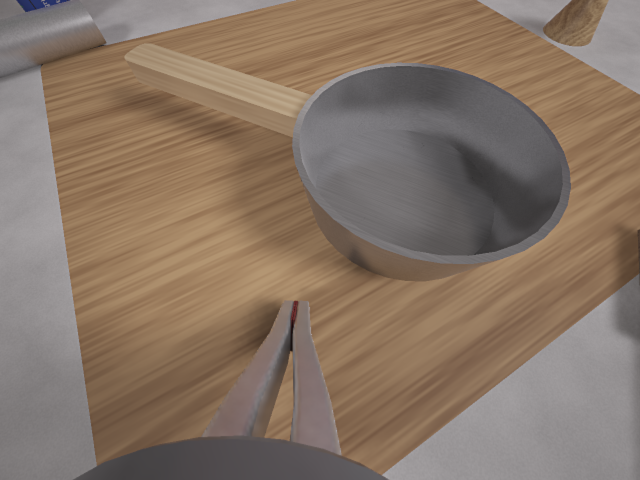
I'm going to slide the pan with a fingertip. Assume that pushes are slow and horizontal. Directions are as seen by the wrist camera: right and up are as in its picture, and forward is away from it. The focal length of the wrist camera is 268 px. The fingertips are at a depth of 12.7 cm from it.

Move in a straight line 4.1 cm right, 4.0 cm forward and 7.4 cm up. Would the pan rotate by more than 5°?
Yes

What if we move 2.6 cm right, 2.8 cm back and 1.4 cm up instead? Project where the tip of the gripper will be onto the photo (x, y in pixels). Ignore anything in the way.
[359, 299]

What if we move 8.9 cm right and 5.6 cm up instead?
[482, 198]
